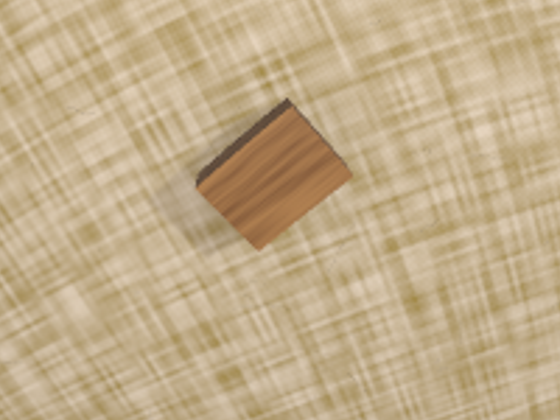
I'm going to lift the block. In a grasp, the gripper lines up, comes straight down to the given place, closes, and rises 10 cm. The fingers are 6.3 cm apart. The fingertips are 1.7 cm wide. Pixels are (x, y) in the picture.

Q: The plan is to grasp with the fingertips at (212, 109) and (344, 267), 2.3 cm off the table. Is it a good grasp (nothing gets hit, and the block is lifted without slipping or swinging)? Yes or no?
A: No
